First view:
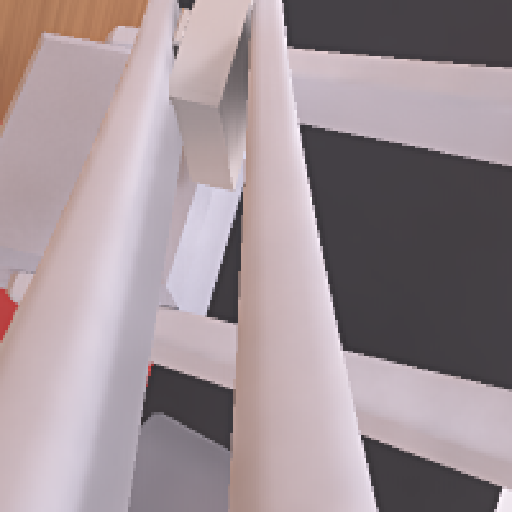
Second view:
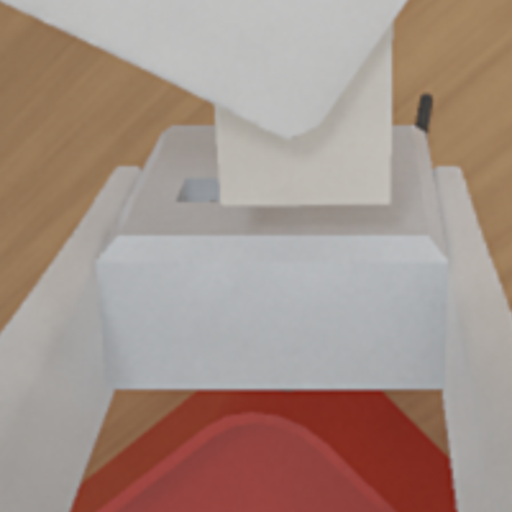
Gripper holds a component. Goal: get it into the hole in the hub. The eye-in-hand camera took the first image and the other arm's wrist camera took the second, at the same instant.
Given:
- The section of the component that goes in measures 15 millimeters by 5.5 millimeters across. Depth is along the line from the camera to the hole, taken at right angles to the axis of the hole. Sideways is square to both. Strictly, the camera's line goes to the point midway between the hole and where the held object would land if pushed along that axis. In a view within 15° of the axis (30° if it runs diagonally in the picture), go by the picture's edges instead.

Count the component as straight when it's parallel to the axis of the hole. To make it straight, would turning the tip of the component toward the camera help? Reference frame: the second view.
Yes
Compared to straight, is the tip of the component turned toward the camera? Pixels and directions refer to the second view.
No
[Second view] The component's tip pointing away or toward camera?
away
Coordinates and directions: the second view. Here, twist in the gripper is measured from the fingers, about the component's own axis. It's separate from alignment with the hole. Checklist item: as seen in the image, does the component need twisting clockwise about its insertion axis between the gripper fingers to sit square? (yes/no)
No
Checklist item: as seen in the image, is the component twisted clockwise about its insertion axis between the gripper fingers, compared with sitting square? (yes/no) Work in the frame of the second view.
Yes
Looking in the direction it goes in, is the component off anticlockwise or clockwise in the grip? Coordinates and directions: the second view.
clockwise
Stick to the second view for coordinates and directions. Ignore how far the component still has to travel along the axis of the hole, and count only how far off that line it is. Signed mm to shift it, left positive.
5.2 mm
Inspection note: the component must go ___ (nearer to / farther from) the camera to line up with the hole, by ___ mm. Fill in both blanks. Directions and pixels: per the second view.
Farther from, 15.2 mm
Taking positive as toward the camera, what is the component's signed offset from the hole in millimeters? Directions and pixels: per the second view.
+15.2 mm
